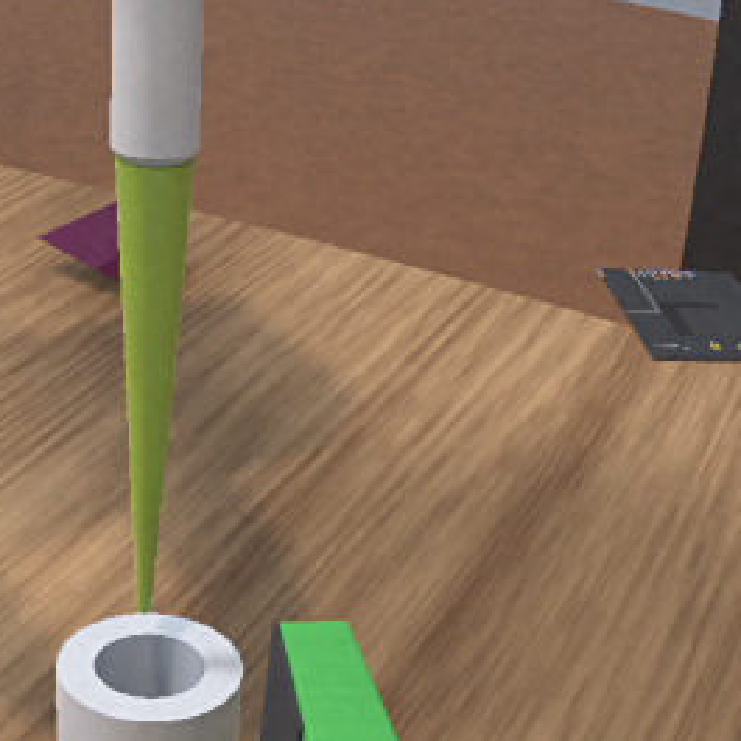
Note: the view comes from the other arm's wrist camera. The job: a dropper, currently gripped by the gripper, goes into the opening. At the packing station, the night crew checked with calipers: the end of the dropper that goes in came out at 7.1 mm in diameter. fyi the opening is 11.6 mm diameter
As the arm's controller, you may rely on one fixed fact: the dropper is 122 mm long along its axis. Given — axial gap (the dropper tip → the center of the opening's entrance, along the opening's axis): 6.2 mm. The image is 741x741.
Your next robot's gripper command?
It's lined up and straight, so push it straight in.

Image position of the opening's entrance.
(149,665)

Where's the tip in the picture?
(143,610)

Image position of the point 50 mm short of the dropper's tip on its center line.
(155,128)

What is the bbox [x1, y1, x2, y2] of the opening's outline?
[93, 633, 205, 698]

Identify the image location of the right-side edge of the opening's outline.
(205,666)

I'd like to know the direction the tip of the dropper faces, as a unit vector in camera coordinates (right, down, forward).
[0.00, 0.88, 0.47]

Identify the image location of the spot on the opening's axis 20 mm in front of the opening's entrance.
(155,496)

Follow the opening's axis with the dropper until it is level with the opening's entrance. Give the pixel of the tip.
(142,660)

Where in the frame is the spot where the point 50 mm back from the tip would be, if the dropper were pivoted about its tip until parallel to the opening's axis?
(155,128)
